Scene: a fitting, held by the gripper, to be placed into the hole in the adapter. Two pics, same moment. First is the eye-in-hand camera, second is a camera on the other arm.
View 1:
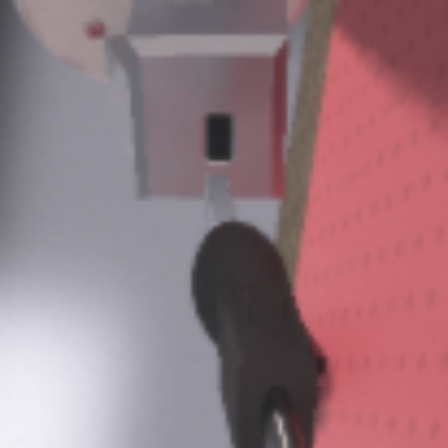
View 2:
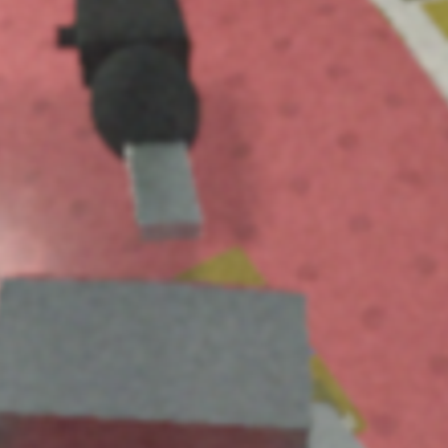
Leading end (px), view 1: (215, 196)
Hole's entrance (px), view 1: (218, 139)
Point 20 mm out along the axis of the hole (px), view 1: (214, 208)
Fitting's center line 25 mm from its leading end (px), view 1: (238, 278)
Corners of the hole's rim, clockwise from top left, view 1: (204, 115), (232, 115), (232, 162), (205, 162)
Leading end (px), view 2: (170, 231)
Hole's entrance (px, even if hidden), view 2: (165, 338)
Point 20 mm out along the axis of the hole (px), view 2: (169, 209)
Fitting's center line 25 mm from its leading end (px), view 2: (147, 117)
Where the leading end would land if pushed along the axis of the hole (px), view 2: (167, 338)
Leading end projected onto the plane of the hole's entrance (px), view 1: (218, 140)
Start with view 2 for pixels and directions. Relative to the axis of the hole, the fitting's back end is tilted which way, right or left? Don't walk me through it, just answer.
Left
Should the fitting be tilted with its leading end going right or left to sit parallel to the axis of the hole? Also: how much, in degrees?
Left, 8°
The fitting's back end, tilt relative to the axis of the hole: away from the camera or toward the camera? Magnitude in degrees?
Away, 9°
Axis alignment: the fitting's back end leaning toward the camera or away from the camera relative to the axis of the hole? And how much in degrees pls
Away, 9°
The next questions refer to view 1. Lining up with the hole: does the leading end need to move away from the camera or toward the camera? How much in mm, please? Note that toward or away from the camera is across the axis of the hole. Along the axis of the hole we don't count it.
Toward, 0.2 mm
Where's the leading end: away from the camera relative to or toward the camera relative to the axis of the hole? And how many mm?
Away, 0.2 mm
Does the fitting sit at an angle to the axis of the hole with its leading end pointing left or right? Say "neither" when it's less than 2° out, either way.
Left
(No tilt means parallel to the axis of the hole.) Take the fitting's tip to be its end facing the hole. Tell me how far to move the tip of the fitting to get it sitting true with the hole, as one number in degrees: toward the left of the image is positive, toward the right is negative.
-9°
